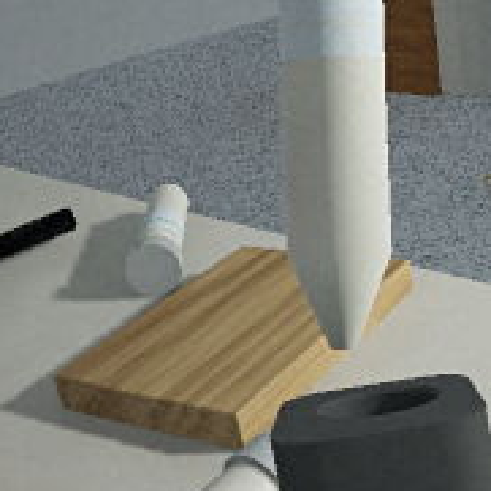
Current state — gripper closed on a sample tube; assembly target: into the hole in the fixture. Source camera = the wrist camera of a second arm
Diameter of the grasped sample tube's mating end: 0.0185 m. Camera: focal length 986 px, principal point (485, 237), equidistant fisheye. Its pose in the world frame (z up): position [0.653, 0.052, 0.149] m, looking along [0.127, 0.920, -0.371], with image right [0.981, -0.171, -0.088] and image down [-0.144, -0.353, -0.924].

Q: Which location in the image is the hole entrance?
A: (379, 401)
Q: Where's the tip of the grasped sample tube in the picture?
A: (343, 348)
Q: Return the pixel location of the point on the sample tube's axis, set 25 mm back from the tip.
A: (337, 207)
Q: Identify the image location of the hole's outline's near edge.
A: (382, 413)
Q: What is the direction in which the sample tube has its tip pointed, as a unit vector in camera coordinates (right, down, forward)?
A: [0.04, 1.00, 0.05]
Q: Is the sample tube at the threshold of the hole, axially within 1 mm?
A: No
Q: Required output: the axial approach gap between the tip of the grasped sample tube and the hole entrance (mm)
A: 10
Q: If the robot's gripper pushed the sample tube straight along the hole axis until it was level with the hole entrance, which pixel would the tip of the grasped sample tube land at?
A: (352, 401)
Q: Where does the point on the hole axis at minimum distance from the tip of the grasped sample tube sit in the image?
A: (370, 347)
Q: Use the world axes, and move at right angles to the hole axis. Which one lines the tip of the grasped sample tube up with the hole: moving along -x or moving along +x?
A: +x
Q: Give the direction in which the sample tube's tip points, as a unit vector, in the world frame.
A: [-0.10, -0.31, -0.94]
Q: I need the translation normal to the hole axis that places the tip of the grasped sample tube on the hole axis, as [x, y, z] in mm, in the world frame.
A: [4.8, -3.3, 1.1]
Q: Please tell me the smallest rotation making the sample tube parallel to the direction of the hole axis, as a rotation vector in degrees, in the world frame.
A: [0, -6, 2]
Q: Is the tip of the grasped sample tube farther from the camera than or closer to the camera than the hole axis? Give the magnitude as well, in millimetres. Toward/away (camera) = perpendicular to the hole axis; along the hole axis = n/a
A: Can't tell exactly from this view: probably between 1 mm closer and 10 mm farther. I'd look again from closer, or from another side.
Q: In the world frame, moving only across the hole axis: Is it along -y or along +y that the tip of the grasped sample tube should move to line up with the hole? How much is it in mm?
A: Unclear from this view: probably between 10 mm -y and 1 mm +y. I'd look again from closer, or from another side.
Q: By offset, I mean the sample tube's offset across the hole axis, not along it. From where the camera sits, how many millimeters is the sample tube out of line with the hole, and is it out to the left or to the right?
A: 5 mm, to the left
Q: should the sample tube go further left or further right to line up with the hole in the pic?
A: further right
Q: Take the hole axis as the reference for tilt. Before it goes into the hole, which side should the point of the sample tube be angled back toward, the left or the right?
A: It should be angled back toward the right.
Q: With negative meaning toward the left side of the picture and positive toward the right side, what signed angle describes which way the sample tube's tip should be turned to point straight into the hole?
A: +6°
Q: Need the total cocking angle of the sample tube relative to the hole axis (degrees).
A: 6
